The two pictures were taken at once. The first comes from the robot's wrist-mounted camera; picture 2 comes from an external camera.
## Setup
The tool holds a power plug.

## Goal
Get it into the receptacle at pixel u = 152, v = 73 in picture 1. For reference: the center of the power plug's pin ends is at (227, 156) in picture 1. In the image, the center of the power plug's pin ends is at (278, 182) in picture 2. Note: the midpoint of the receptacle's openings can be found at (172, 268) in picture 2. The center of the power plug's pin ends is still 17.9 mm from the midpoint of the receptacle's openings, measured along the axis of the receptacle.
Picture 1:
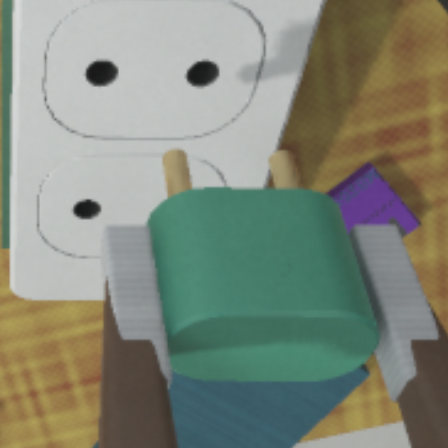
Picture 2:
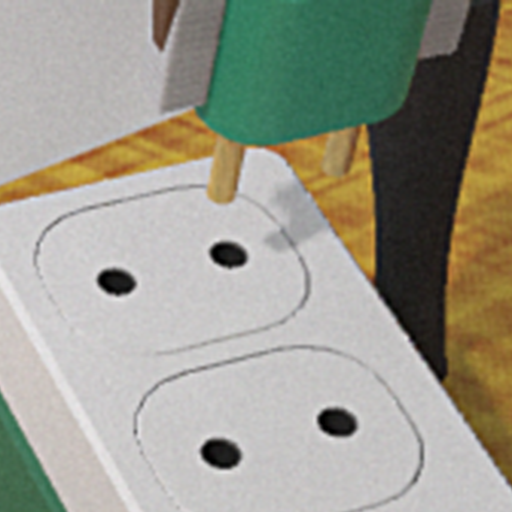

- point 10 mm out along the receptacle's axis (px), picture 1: (157, 107)
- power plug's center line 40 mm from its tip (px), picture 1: (266, 338)
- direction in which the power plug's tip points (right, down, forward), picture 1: [0.02, -0.76, 0.64]
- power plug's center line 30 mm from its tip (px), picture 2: (316, 18)
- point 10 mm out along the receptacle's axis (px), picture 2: (182, 219)
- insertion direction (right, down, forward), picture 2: [-0.08, 0.57, 0.82]
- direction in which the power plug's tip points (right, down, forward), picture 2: [-0.08, 0.57, 0.82]
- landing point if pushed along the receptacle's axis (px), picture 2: (257, 271)
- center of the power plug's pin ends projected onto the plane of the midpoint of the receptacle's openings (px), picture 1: (212, 93)
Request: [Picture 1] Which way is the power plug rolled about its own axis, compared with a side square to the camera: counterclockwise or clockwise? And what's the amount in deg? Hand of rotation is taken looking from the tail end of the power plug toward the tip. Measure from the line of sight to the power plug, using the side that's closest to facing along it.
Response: clockwise, 20°
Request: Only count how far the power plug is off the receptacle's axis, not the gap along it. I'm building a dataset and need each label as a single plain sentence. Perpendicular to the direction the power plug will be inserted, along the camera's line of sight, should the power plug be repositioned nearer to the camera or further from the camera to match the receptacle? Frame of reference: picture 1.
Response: It should be repositioned nearer to the camera.
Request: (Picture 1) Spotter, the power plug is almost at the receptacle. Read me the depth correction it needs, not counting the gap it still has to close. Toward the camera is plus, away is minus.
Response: +8 mm
